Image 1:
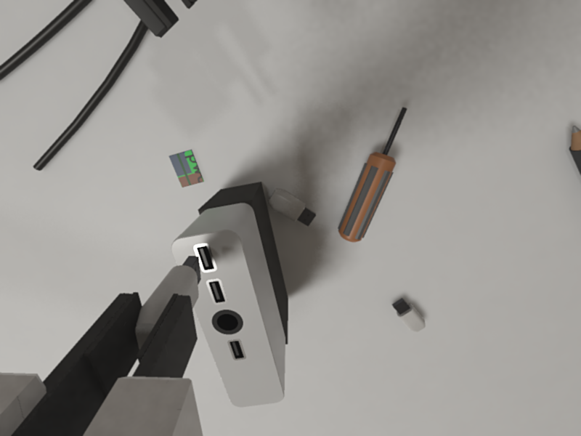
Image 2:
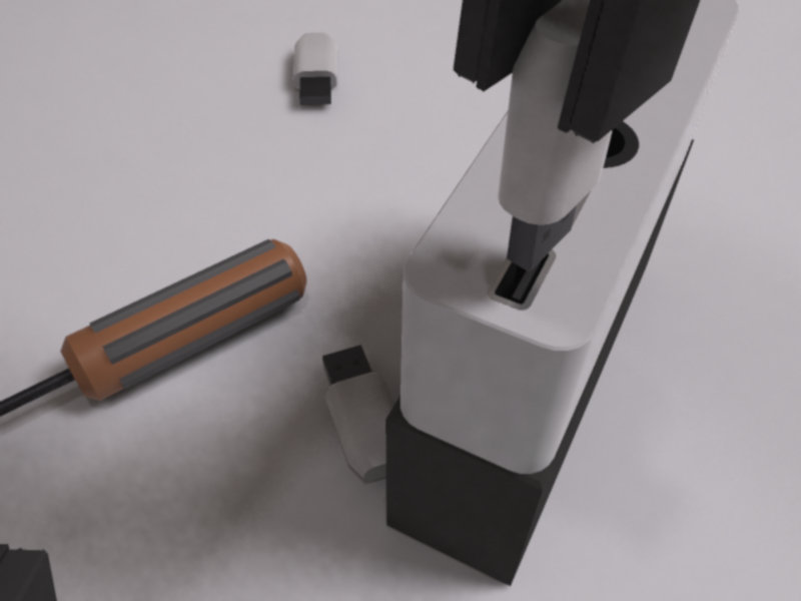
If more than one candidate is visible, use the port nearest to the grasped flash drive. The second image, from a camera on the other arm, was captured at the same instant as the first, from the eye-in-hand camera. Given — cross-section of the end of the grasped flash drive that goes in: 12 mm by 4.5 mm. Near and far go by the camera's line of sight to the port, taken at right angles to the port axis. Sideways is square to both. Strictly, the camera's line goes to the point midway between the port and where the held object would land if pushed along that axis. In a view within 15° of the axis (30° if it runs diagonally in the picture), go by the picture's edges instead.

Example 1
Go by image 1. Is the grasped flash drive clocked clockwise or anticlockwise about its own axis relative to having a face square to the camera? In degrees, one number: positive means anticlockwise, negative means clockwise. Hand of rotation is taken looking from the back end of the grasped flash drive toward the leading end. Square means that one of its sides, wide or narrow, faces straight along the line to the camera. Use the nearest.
31.2
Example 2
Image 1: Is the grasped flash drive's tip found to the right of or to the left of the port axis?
Left
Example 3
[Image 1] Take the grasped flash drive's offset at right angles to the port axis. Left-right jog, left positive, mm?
-1.6 mm
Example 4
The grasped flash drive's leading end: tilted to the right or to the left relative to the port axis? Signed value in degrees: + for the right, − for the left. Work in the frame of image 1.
-1.4
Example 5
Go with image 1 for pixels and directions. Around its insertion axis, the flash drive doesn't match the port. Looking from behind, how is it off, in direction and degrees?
Clockwise by 13.1°
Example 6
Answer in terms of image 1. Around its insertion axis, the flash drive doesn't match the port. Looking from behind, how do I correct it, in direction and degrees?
Counter-clockwise by 13.1°
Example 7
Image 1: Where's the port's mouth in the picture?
[205, 258]
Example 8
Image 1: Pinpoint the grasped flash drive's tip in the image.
[195, 267]
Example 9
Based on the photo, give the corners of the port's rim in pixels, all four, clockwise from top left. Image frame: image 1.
[196, 247], [206, 245], [214, 268], [204, 270]
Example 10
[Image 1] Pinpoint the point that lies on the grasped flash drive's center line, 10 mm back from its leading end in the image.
[186, 281]
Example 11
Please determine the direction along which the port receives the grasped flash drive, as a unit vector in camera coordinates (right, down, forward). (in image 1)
[0.00, -0.34, 0.94]
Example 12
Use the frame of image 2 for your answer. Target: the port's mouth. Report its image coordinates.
[522, 273]
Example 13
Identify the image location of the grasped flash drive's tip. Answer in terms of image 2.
[539, 244]
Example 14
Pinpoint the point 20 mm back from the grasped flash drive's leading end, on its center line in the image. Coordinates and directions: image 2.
[557, 144]
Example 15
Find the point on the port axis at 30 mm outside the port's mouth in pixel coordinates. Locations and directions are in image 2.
[550, 132]
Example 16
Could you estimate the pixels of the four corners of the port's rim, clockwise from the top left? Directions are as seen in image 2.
[521, 243], [550, 253], [522, 305], [493, 294]
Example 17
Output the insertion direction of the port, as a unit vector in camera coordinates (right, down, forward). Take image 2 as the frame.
[-0.01, 0.62, 0.78]
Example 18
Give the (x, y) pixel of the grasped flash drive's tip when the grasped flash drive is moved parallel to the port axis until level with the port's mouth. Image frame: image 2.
[531, 279]
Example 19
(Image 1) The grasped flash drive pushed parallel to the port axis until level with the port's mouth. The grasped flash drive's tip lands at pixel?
[201, 258]
